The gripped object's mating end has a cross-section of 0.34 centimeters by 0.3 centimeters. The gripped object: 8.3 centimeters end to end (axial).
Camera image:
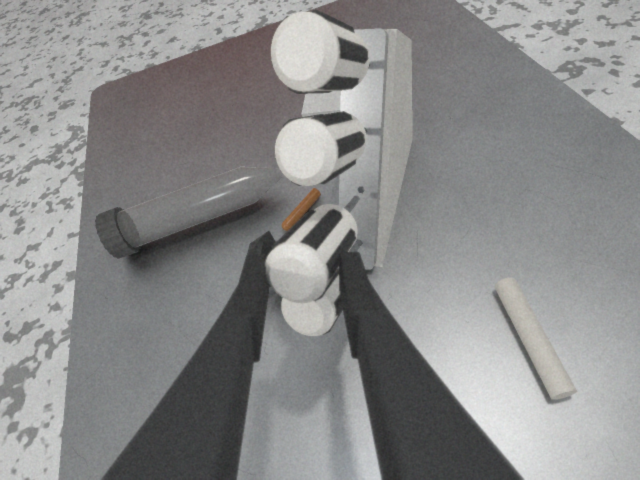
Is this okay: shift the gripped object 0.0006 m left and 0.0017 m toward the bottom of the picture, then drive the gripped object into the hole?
Not yet. That move goes the wrong way. Tilt the gripped object's back end 4 degrees toward the top of the picture, pivoting on its tip. Move the gripped object 0.0006 m left and 0.0017 m toward the top of the picture. Then guide it straight in.
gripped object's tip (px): (356, 198)
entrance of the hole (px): (361, 189)
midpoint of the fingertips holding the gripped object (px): (303, 272)
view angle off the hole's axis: 19 degrees
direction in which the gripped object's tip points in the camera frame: [0.32, -0.41, 0.85]
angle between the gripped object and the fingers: 21 degrees
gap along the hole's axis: 0.0111 m
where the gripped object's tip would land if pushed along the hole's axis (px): (362, 193)
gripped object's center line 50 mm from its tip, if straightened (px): (322, 229)
